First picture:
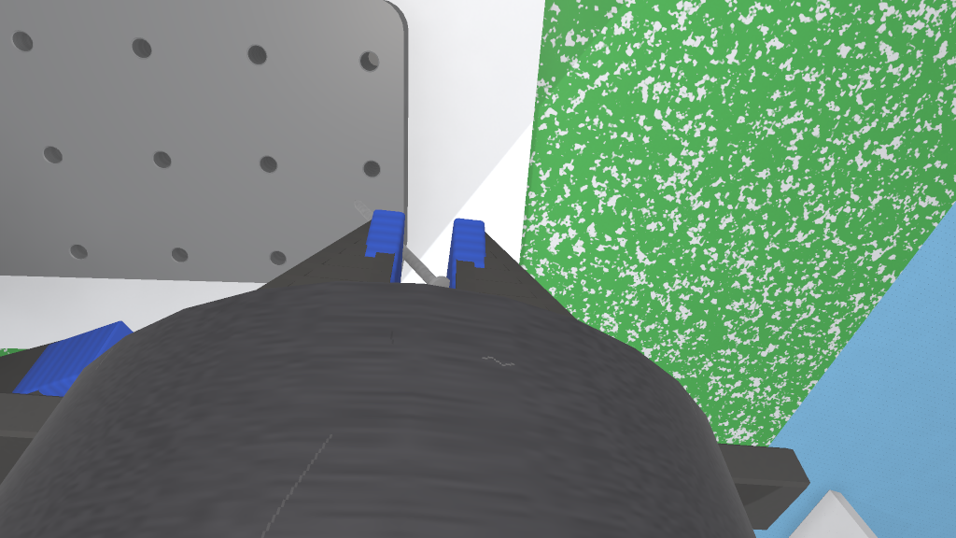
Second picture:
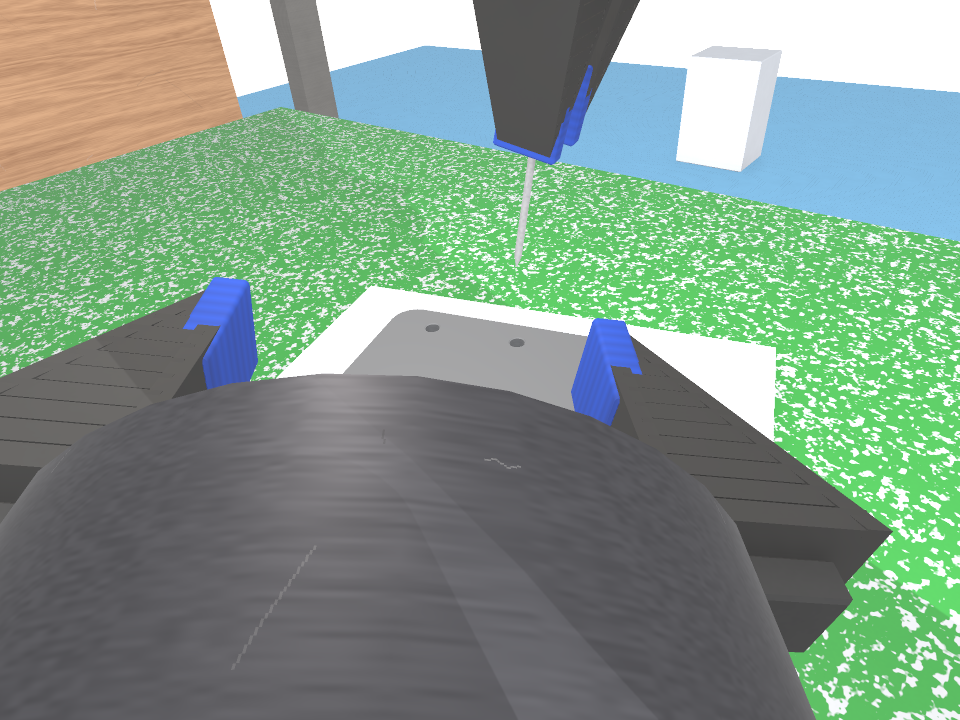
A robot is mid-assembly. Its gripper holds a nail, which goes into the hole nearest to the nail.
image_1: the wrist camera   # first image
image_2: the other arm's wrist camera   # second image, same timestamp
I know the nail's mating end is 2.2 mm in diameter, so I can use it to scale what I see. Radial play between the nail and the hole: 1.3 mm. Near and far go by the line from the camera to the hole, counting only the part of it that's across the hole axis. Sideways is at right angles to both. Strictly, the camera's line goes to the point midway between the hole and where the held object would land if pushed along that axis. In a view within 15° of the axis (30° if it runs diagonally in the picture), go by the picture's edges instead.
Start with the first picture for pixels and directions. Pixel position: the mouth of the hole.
(371, 169)
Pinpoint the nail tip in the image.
(354, 200)
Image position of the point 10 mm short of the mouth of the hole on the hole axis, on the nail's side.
(367, 178)
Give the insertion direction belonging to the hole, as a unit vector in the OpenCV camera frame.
[-0.05, -0.42, 0.91]
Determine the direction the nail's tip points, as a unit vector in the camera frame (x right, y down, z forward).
[-0.48, -0.42, 0.77]
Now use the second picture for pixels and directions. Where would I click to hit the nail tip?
(516, 267)
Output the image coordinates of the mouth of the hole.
(517, 342)
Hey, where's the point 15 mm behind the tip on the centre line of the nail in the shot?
(523, 213)
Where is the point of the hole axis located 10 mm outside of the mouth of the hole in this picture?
(516, 315)
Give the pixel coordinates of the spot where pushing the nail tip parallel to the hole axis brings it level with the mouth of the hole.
(518, 344)
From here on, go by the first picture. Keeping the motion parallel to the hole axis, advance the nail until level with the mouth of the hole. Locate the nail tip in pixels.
(368, 172)
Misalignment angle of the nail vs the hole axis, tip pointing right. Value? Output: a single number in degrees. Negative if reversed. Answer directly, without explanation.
-24
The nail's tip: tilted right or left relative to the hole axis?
Left
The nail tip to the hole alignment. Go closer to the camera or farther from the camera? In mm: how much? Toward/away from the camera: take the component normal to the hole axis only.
1.2 mm closer
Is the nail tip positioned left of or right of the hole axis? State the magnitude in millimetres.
0.4 mm left
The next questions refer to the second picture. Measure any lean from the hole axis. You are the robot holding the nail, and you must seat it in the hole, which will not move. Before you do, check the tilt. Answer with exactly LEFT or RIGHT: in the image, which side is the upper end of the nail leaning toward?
RIGHT
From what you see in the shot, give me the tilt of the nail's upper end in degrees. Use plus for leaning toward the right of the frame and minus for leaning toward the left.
10°
